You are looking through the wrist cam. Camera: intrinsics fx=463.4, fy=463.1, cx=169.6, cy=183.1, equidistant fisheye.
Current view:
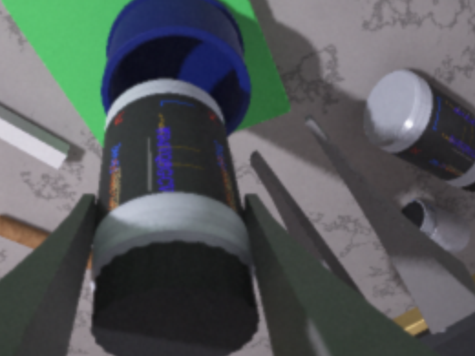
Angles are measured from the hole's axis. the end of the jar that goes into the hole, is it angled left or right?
left

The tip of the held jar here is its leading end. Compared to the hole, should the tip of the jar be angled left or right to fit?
Right.

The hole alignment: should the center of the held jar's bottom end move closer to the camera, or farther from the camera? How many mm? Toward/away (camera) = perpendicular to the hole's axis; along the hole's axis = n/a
5.9 mm closer

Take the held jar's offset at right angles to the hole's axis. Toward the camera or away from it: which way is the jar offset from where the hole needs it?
Away

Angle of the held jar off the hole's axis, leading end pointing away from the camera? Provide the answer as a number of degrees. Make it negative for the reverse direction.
-1

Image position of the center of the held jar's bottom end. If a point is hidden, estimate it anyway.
[164, 127]

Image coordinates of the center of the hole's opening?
[176, 96]

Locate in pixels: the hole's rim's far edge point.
[175, 148]

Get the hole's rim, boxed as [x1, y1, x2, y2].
[111, 37, 240, 148]

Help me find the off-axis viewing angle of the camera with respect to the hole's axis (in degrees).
31

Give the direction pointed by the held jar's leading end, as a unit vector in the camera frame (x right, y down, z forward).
[-0.04, -0.68, 0.73]

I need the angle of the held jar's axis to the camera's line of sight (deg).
36

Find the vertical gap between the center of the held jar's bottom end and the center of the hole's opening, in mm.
11.1

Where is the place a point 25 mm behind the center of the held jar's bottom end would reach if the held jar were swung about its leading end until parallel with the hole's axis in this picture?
[163, 173]

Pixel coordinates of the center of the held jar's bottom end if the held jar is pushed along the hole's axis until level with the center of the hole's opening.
[164, 110]
